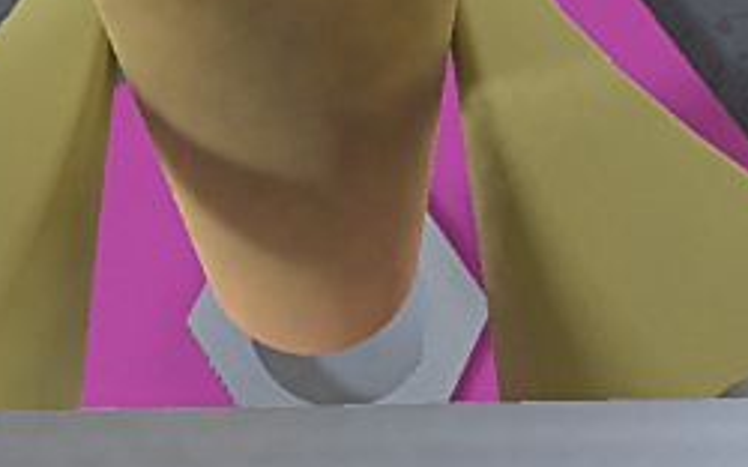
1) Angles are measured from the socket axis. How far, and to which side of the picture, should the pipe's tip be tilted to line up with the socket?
4° to the left

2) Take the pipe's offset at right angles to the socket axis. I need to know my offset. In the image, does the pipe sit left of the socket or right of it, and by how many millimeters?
Left of it, 5.5 mm
